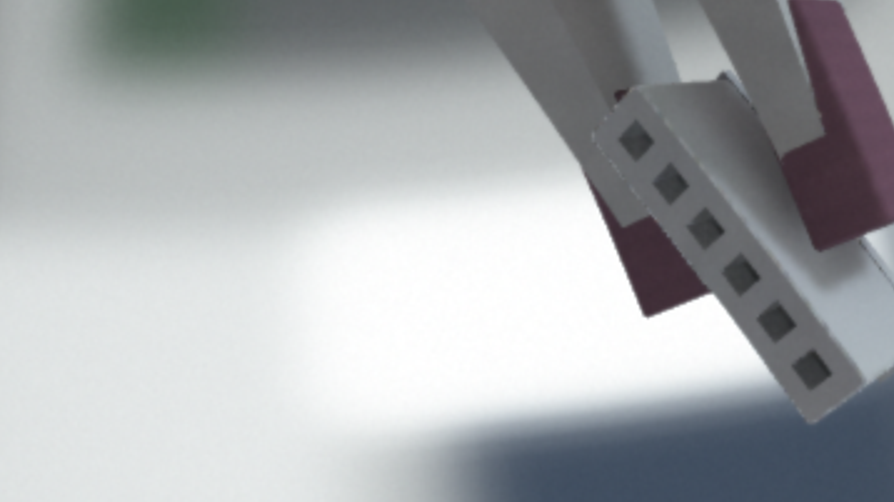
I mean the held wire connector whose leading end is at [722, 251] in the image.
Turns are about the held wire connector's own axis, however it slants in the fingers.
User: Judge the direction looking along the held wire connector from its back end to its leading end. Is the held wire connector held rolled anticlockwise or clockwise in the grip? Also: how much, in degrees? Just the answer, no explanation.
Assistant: Clockwise, 18°

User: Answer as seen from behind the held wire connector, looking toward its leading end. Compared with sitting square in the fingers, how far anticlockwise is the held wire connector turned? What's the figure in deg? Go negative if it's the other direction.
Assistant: -18

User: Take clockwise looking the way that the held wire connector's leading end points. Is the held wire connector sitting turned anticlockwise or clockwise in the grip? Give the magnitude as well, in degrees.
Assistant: Clockwise, 18°
